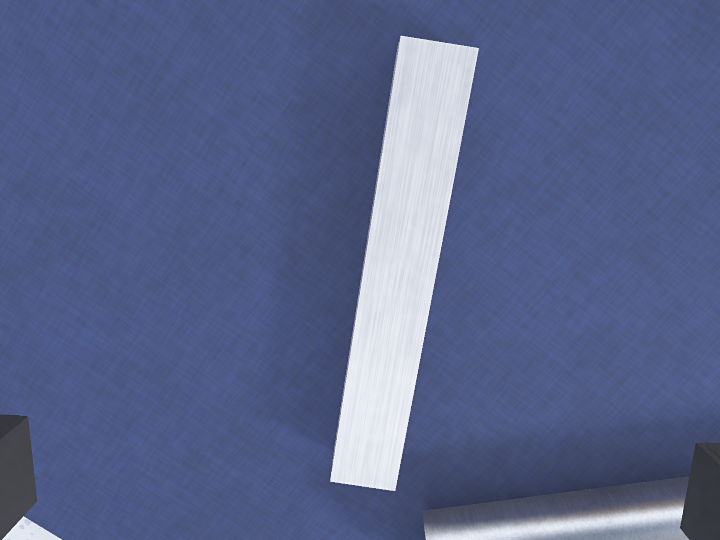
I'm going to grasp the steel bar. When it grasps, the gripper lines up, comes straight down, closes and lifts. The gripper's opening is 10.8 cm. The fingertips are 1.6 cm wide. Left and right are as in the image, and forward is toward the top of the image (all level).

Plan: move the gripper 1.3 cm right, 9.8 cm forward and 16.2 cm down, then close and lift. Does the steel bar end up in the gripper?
No.

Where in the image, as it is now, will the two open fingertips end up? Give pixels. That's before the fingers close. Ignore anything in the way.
(265, 21) and (532, 30)

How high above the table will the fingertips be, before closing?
0.9 cm
